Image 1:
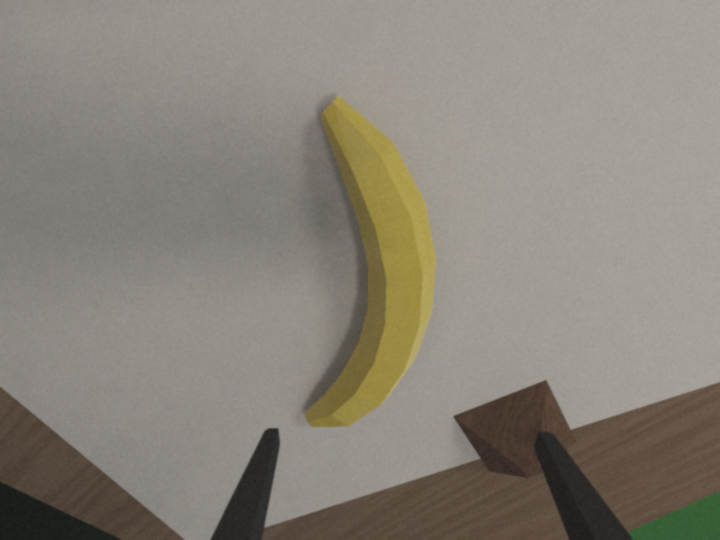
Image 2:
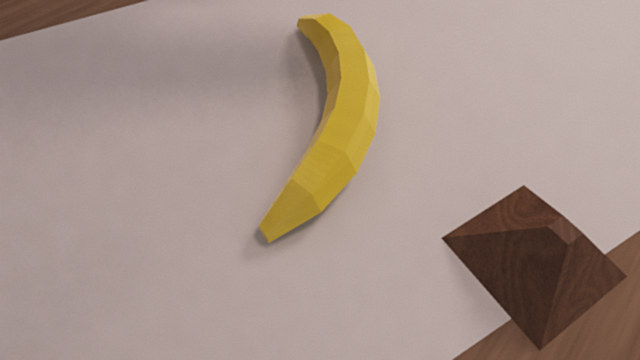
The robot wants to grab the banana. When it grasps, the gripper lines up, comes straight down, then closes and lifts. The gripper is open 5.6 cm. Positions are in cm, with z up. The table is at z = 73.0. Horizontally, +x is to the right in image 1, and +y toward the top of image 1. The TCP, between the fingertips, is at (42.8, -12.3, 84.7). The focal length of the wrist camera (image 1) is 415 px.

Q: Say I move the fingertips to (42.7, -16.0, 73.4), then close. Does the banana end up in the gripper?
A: Yes.

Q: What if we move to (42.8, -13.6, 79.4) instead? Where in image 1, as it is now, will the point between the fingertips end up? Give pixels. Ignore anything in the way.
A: (391, 338)

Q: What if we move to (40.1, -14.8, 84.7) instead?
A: (293, 508)
